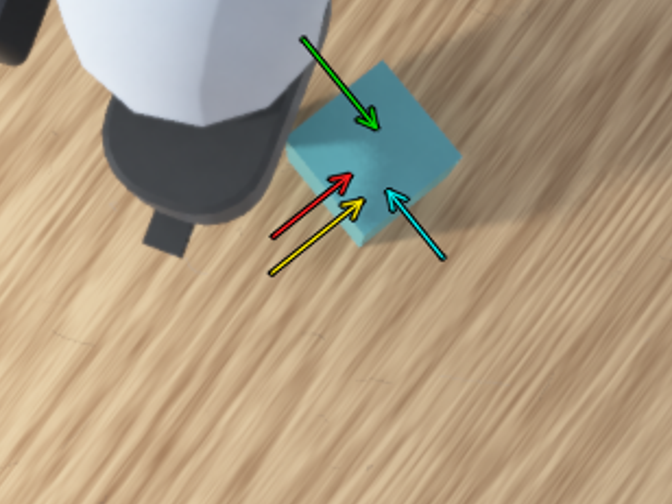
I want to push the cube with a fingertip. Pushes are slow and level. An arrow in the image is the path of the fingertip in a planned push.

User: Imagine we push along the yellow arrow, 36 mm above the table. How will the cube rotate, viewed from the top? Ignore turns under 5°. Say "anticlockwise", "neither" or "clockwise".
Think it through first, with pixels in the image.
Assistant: The push goes from [271, 273] to [361, 201].
In the image, it goes mostly right.
The center of mass is at [370, 158]. Projected to the push's height, it's at [371, 154].
The push's line passes below the center of mass.
Pushing right, below the center of mass, turns it counterclockwise.
Answer: anticlockwise
